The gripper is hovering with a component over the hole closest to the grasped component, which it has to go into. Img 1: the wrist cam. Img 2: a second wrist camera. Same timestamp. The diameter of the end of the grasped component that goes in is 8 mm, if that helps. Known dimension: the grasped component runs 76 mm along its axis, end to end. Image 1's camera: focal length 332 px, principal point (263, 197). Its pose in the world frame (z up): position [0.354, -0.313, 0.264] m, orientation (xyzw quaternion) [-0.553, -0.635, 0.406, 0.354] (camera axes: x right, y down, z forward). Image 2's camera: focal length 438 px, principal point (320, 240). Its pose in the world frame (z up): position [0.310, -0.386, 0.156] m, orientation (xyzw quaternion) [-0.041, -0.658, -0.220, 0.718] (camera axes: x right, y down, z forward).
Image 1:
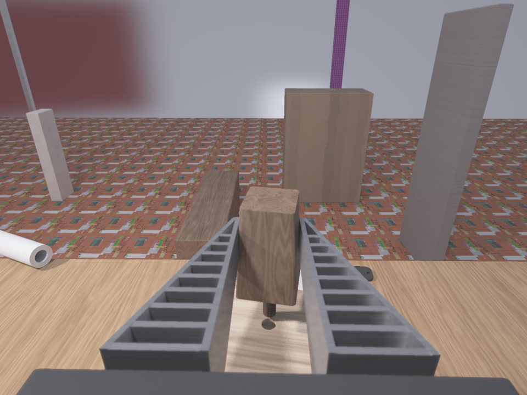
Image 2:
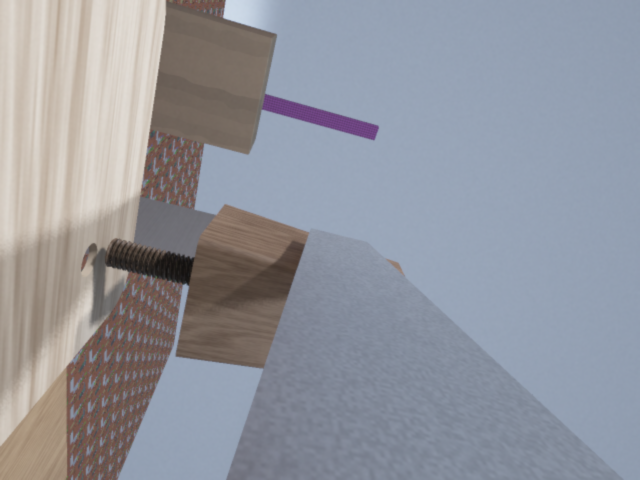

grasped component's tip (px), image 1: (269, 312)
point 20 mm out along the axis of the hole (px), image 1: (268, 297)
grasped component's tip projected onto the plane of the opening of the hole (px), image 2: (99, 249)
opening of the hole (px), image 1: (268, 324)
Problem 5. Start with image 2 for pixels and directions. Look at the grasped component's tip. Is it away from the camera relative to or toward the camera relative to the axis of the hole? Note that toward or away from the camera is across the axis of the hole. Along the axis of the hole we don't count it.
away
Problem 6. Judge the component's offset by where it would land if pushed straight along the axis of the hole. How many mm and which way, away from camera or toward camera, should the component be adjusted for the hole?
4.9 mm toward the camera.
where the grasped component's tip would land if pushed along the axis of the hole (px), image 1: (269, 316)
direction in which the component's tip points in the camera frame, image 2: [-0.96, -0.25, -0.10]
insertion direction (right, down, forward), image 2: [-0.96, -0.23, -0.13]
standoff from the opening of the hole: 2.9 mm
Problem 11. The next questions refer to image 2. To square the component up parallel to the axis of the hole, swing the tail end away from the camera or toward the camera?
away
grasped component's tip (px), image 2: (111, 252)
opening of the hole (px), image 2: (89, 260)
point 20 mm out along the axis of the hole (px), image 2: (171, 278)
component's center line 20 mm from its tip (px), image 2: (188, 270)
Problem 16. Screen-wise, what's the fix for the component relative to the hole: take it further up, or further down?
Take it further down on the screen.
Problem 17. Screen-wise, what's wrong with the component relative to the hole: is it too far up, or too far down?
It's too far up on the screen.
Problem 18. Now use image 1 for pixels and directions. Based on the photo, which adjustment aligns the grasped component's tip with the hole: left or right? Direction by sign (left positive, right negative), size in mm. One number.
0.3
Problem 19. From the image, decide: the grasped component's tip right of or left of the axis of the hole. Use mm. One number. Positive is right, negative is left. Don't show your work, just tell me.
0.3
